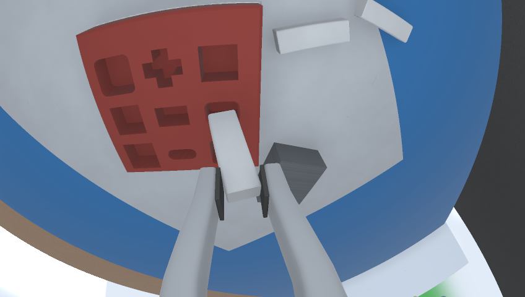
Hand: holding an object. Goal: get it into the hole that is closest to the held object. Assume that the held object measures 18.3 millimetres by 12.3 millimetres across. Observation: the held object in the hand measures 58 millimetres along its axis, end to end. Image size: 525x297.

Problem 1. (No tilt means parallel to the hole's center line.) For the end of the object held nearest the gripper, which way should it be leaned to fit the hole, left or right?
left
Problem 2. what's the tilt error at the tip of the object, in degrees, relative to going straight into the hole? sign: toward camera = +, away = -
+9°
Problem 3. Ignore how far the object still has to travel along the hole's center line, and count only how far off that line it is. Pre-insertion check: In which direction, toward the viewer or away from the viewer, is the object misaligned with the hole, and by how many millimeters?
Away from the viewer, 2 mm
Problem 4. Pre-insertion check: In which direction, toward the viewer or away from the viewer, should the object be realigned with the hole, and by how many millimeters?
Toward the viewer, 2 mm
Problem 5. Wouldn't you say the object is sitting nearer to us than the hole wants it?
No
